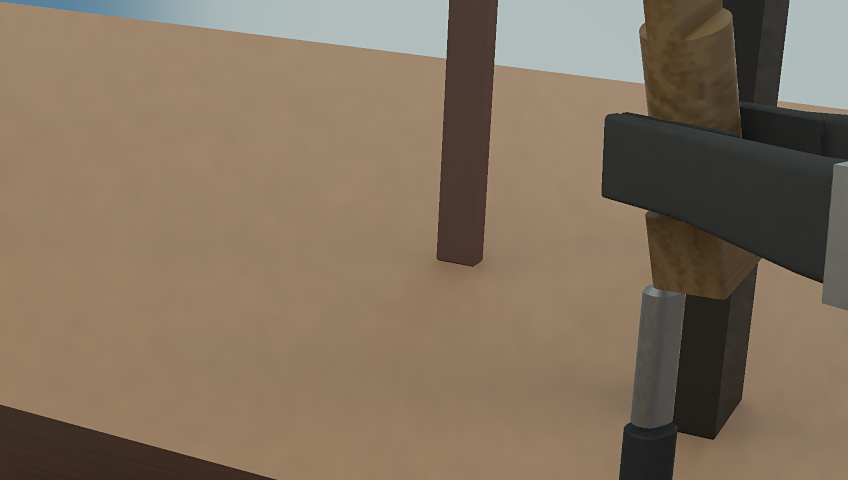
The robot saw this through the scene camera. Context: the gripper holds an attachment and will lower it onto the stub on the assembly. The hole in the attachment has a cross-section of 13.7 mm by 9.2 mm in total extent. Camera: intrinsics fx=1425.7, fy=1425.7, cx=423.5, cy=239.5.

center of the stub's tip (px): (665, 283)
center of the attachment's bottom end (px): (708, 271)
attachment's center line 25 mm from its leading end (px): (700, 181)
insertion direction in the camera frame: [-0.04, 0.95, 0.30]
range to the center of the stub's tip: 37.5 cm
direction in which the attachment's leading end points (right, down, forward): [0.17, 0.88, 0.44]
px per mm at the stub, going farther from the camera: 1.2
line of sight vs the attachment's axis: 61 degrees
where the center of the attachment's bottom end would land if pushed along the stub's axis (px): (705, 298)
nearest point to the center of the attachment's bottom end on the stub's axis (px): (667, 256)
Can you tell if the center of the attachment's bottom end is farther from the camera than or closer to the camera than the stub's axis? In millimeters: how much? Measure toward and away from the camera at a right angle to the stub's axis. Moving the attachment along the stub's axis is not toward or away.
9.2 mm closer
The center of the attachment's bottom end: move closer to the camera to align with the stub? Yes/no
no
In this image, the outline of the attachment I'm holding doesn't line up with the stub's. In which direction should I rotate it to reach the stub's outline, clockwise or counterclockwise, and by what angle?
Clockwise, 16°.
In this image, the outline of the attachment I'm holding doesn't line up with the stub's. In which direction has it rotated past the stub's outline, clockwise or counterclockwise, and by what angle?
Counterclockwise, 16°.
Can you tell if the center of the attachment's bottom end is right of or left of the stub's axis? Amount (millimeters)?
10.6 mm right
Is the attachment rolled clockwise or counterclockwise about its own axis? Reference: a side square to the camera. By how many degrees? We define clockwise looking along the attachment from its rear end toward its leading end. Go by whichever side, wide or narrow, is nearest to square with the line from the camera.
27 degrees clockwise
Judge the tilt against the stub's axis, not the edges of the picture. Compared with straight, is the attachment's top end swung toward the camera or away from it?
The top end is swung toward the camera.
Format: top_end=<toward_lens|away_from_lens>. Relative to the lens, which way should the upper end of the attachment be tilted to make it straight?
top_end=away_from_lens
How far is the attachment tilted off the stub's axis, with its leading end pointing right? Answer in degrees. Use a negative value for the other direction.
10
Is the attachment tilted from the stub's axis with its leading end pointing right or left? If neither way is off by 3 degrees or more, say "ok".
right
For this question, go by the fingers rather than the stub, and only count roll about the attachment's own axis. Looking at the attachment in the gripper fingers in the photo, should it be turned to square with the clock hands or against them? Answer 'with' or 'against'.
with
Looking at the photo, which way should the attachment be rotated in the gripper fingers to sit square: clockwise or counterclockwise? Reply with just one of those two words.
clockwise
